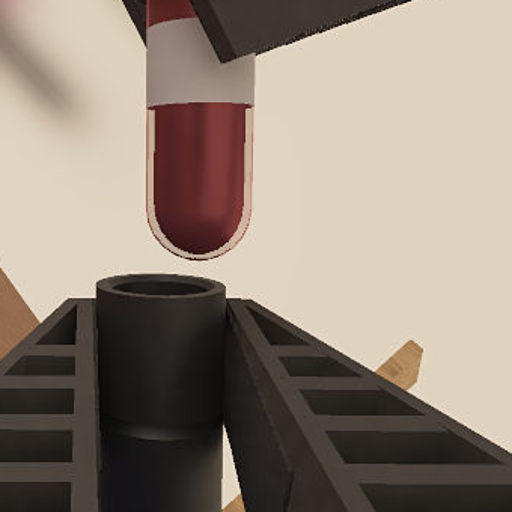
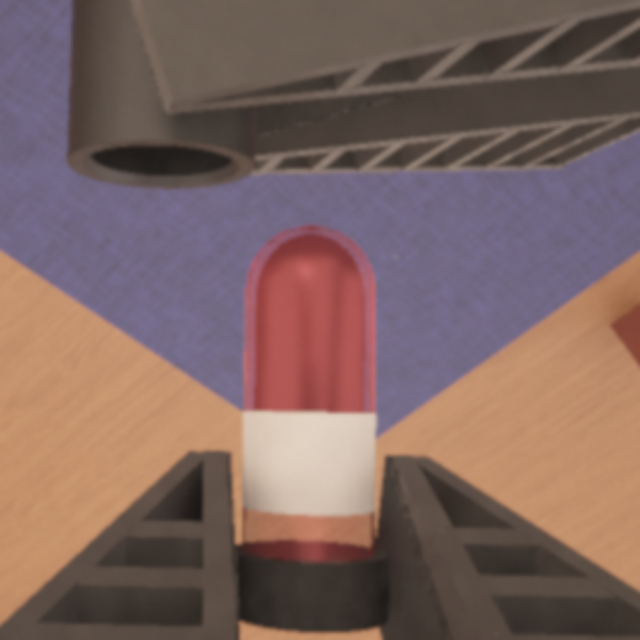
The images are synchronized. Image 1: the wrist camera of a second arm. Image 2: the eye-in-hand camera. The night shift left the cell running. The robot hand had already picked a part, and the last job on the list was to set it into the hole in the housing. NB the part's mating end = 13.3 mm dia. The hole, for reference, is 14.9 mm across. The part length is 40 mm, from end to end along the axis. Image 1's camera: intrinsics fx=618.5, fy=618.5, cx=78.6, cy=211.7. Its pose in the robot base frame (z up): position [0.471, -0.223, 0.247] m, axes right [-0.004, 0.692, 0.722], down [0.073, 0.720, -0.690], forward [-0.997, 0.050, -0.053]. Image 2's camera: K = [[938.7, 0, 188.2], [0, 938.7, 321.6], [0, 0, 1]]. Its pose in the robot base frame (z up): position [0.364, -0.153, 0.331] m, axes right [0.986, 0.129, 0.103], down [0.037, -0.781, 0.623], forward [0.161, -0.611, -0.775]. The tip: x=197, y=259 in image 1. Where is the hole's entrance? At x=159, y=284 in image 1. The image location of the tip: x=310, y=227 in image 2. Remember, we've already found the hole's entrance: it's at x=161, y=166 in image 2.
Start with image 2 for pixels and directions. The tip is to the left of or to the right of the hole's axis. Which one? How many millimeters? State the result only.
right, 16 mm
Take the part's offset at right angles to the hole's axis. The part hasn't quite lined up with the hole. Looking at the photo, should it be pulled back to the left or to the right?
It should be pulled back to the left.
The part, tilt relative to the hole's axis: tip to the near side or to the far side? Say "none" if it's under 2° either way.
none
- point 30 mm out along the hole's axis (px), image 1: x=161, y=88
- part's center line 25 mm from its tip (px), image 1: x=199, y=62
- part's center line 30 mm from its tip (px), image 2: x=308, y=517
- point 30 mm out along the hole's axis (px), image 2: x=153, y=452
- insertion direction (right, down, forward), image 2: [0.02, -1.00, 0.10]
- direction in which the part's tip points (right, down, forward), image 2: [0.02, -1.00, 0.09]
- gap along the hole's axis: 6 mm
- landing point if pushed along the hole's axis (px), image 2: x=311, y=169
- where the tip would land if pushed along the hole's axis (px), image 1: x=196, y=307
